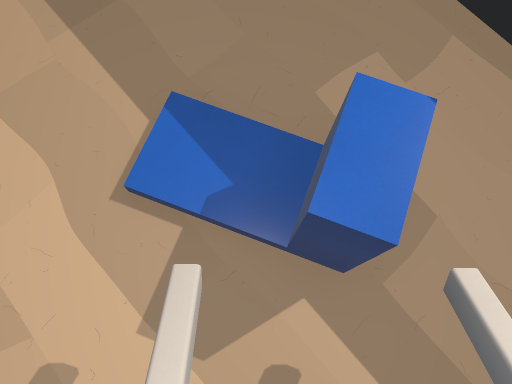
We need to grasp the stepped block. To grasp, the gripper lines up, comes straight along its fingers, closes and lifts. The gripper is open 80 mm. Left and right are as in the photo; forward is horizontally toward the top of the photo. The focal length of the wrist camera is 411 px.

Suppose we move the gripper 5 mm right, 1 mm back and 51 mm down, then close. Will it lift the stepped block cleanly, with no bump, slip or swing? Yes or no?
No
